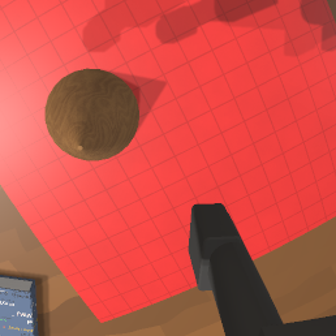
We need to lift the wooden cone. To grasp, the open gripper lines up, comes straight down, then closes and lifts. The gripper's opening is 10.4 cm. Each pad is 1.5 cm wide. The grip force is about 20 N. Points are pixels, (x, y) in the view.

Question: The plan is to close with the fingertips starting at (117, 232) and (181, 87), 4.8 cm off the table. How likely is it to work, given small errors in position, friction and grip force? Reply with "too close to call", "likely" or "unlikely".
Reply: unlikely
